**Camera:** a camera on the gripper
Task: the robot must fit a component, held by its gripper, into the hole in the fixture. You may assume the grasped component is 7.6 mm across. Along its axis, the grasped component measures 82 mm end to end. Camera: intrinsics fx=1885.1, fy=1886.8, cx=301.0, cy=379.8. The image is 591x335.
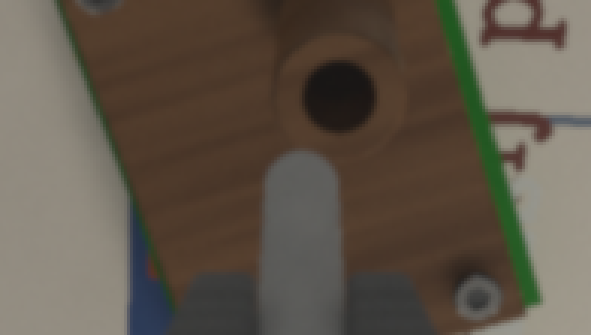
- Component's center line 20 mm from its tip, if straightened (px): [299, 252]
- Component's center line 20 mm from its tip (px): [301, 252]
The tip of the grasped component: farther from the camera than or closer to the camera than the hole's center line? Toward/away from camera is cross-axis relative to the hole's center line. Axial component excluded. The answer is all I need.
Farther
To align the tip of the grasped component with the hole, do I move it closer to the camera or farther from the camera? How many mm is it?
5.6 mm closer
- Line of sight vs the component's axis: 18°
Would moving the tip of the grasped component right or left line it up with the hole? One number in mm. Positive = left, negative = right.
-4.0
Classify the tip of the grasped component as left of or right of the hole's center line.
Left
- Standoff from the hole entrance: 14.1 mm
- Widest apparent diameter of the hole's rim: 76 px
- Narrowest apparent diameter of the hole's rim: 73 px
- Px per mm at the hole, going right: 9.0
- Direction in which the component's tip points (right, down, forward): [0.00, -0.41, 0.91]
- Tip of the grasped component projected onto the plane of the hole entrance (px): [302, 145]
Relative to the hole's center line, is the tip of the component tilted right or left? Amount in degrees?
1° left
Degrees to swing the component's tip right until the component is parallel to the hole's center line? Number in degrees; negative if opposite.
+1
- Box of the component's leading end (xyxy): [265, 151, 337, 219]
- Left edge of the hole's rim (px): [301, 97]
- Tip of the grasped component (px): [301, 185]
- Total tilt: 1°
